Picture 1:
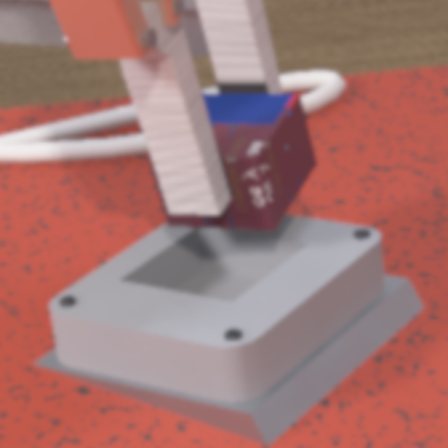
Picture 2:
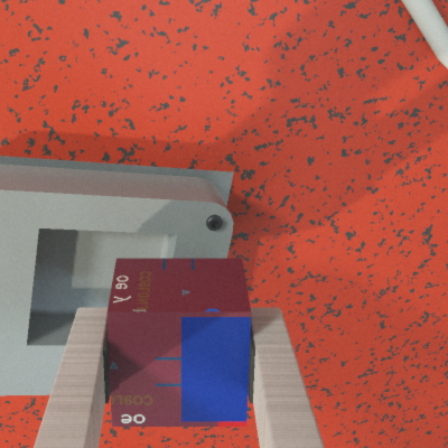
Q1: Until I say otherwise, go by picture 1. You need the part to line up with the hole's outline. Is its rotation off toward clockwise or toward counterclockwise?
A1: It's off toward counterclockwise.
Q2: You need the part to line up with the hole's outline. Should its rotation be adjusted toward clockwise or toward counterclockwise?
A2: It should be adjusted toward clockwise.
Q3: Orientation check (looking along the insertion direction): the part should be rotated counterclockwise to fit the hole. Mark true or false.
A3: False
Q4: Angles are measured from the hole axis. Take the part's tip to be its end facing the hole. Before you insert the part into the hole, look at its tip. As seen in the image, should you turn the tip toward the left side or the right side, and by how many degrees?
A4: The left side, 7 degrees
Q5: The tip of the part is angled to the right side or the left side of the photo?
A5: It is angled to the right side.
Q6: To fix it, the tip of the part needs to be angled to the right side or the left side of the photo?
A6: It needs to be angled to the left side.
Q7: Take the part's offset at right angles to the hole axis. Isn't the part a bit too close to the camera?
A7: No
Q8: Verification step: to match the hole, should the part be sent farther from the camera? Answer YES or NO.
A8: NO
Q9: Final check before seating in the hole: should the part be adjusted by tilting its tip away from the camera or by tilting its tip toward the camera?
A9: It should be adjusted by tilting its tip 9° toward the camera.
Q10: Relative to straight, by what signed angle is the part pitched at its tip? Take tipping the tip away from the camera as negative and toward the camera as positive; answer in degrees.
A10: -9°
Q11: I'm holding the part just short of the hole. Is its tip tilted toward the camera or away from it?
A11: Away from the camera.
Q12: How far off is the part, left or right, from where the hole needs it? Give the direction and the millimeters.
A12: 9.5 mm right
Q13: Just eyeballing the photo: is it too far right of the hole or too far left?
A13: It's too far right.
